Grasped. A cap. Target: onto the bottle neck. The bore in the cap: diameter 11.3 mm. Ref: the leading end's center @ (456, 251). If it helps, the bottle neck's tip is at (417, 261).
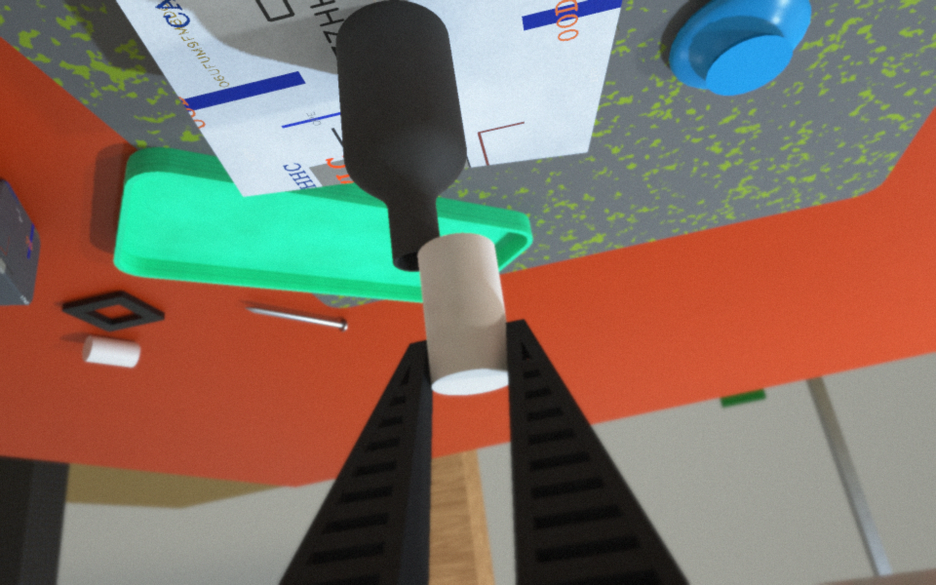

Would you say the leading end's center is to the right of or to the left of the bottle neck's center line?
Right
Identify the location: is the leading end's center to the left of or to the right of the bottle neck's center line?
Right
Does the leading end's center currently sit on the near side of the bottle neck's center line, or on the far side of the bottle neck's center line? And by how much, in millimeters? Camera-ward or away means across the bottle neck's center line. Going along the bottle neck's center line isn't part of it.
Near side, 4.9 mm
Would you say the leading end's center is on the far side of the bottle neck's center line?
No
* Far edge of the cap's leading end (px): (457, 268)
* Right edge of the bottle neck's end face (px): (443, 258)
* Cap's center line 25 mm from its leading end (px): (472, 370)
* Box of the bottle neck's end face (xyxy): [392, 249, 443, 272]
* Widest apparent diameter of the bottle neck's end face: 50 px
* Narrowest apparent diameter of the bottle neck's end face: 23 px
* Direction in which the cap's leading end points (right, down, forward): [-0.13, -0.90, 0.41]
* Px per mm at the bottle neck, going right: 4.8
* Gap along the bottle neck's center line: 1.3 mm
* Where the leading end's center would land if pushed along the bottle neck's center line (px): (455, 245)
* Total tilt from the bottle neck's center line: 1°
